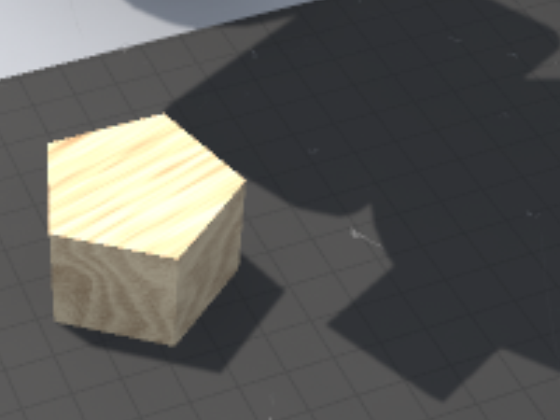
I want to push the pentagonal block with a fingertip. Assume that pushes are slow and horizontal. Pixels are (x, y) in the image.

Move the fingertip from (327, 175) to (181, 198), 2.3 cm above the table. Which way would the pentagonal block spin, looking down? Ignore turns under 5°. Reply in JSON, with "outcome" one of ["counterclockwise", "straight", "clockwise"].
{"outcome": "straight"}
